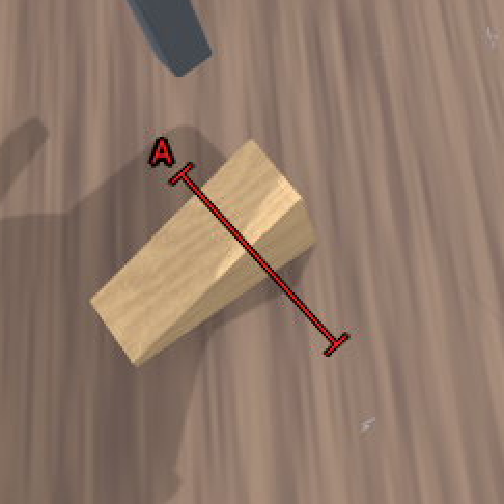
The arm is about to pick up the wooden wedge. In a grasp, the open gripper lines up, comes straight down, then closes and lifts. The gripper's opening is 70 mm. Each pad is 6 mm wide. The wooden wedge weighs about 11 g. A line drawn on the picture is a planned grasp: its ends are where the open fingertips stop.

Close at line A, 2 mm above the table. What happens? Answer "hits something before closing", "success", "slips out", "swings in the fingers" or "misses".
success
